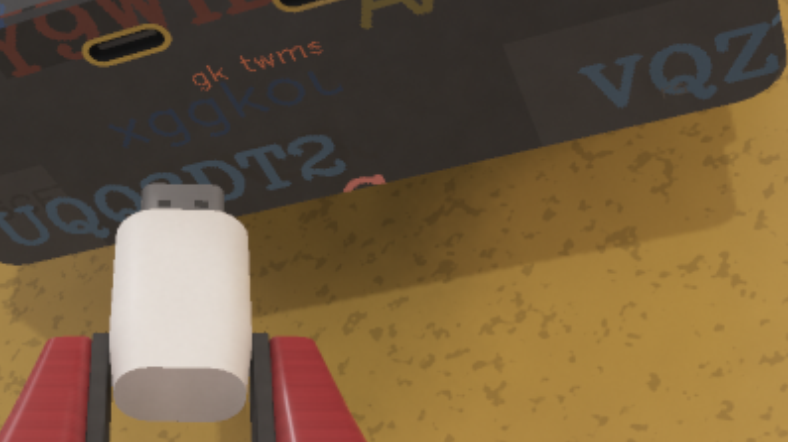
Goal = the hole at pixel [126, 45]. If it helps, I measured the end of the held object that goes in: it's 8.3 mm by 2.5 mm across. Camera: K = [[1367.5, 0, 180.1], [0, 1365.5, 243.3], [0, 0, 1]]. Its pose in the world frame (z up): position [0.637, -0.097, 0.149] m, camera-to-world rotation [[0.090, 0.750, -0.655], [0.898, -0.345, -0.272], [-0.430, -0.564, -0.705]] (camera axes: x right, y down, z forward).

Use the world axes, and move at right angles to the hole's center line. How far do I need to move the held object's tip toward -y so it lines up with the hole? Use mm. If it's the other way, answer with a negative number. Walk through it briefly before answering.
Move to the right ≈ -7.5 mm, along [0.16, 0.84, -0.51]
Move away from the viewer ≈ -6.0 mm, along [-0.09, -0.50, -0.86]
y: -7.5 × 0.84 + -6.0 × -0.5 = -3.3 mm
Answer: +3.3

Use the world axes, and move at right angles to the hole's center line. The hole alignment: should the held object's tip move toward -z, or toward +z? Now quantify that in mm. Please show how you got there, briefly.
Move to the right ≈ -7.5 mm, along [0.16, 0.84, -0.51]
Move away from the viewer ≈ -6.0 mm, along [-0.09, -0.50, -0.86]
z: -7.5 × -0.51 + -6.0 × -0.86 = 9.0 mm
Answer: 9.0 mm +z

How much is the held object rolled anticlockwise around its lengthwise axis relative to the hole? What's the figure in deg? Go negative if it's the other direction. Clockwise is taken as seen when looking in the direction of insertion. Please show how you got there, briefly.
Across its tip, its midline runs from (142, 191) to (223, 192)
Matched to the hole, that would run from (146, 204) to (219, 179)
So it's rolled about 26° clockwise
Answer: -26

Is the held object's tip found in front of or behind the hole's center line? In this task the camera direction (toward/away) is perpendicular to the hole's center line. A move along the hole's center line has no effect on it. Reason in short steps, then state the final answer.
Tip at (182, 192), hole at (126, 45)
Gap along the axis ≈ 13.7 mm
Pushed straight in, it lands at (192, 92)
Its miss has a component of 39.2 px away from the viewer
Scale that way ≈ 6.58 px/mm
Offset = 39.2 / 6.58 = 6.0 mm
Answer: Behind

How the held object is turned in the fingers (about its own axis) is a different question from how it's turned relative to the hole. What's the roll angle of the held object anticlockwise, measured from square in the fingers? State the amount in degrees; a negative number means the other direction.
-1

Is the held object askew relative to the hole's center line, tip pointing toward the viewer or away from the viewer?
Away

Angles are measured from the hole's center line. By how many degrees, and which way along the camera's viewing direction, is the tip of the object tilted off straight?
12° away from the camera

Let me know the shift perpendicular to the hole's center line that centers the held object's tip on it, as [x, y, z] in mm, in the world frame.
[-0.6, -3.3, 9.0]

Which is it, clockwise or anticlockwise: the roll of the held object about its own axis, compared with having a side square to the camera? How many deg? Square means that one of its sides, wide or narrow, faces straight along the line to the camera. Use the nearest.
0°

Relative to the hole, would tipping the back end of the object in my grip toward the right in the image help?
No

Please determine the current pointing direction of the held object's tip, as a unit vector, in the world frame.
[-0.99, 0.04, -0.15]
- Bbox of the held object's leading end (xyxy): [142, 182, 223, 202]
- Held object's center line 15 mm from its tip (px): (181, 294)
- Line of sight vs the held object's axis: 40°
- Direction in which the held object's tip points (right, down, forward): [0.01, -0.67, 0.75]
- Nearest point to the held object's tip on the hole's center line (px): (112, 145)
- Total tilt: 12°
